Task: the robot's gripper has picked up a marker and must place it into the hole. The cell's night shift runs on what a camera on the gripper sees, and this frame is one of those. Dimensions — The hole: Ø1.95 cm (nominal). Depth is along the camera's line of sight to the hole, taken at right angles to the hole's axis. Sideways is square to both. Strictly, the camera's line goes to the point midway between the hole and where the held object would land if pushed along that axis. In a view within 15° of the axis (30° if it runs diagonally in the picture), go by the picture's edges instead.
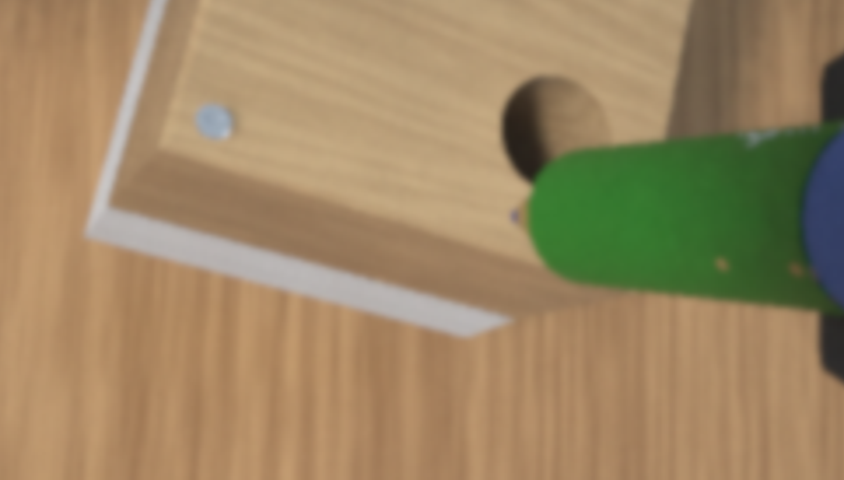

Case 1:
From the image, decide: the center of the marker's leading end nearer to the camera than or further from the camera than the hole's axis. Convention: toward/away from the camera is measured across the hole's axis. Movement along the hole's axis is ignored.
Nearer

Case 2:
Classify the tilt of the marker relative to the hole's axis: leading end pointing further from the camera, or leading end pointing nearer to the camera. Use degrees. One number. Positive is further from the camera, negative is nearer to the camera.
5.5

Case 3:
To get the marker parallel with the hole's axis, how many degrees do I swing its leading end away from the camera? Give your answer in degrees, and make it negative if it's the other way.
-5.5

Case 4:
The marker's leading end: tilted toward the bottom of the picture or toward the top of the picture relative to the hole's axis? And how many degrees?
Up, 7.2 degrees

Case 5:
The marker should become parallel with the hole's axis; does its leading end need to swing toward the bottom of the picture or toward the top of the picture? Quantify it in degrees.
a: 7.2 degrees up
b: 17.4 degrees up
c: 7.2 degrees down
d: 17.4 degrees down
c

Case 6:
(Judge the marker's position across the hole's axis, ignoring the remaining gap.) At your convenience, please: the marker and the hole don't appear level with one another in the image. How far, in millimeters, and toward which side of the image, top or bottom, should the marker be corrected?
Toward the top, 9 mm

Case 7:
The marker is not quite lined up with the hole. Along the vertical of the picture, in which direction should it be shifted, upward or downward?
Upward
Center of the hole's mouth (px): (557, 135)
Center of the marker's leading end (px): (516, 216)
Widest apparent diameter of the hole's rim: 125 px
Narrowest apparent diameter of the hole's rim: 108 px
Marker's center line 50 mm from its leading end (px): (680, 217)
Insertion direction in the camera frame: [-0.55, 0.10, 0.83]
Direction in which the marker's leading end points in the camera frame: [-0.51, -0.06, 0.86]
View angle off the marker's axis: 21.7 degrees
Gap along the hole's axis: 7 mm
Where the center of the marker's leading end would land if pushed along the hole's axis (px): (498, 222)
